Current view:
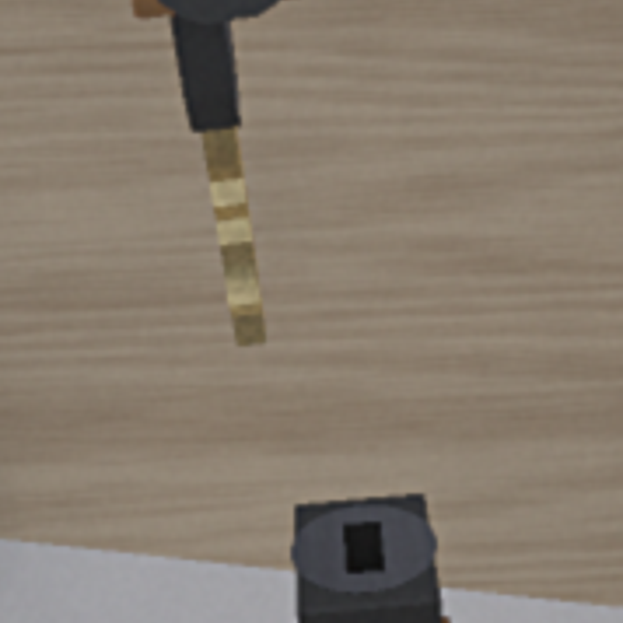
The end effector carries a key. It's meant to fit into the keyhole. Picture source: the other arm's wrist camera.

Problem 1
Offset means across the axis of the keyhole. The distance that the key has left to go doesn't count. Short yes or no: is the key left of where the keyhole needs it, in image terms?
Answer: Yes
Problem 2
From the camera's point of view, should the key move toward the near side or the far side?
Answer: Toward the near side.
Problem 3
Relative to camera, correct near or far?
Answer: Near
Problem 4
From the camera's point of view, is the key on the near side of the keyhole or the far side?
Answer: The far side.
